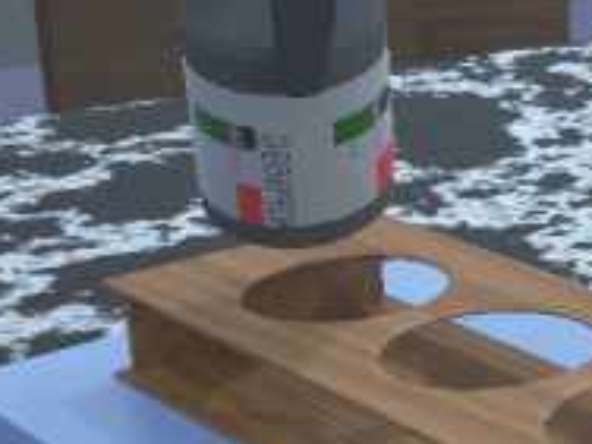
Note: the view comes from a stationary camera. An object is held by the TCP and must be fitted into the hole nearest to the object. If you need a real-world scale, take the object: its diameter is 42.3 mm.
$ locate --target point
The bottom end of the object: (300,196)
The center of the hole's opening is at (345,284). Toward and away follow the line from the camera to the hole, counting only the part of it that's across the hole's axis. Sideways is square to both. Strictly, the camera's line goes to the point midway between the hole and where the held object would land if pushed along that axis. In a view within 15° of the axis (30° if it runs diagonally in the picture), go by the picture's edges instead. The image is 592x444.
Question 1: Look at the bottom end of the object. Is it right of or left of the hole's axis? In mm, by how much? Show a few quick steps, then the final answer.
Bottom at (300,196), hole at (345,284)
Gap along the axis ≈ 23.8 mm
Pushed straight in, it lands at (307,292)
Its miss has a component of 38.3 px left
Scale that way ≈ 4.46 px/mm
Offset = 38.3 / 4.46 = 8.6 mm
Answer: 8.6 mm left

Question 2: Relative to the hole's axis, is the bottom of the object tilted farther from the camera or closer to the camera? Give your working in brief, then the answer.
If it were straight, the object would be seen about 74° from end-on
It's seen about 52° from end-on
Its tail end leans 74 - 52 = 22° closer to the camera, so its bottom points farther from the camera
Answer: Farther
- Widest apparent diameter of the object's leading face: 174 px
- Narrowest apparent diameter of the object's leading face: 99 px
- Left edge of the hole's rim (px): (239,294)
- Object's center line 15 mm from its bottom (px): (295,145)
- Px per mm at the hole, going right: 4.4
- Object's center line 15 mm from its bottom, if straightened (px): (295,135)
